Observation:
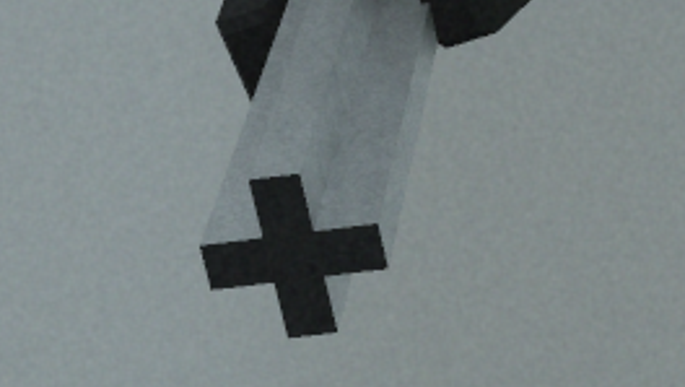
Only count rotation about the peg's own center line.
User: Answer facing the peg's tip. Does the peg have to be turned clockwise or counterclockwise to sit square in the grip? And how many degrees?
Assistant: Counterclockwise, 13 degrees
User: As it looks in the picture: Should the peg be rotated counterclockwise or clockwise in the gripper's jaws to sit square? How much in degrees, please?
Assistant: Counterclockwise, 13 degrees
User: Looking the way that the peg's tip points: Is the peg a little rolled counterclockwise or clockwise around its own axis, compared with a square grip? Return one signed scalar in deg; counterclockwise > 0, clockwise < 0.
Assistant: 13
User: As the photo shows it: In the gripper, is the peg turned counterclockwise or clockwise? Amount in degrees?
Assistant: Clockwise, 13 degrees
